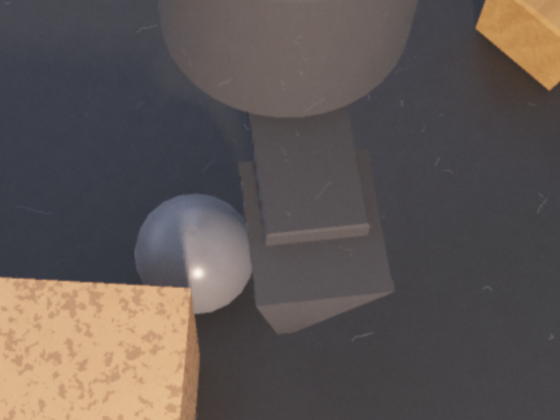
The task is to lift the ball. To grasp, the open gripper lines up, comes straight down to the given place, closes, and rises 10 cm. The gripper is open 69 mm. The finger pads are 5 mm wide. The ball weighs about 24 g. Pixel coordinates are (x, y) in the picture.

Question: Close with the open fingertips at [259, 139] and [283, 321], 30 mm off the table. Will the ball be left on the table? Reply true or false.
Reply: true
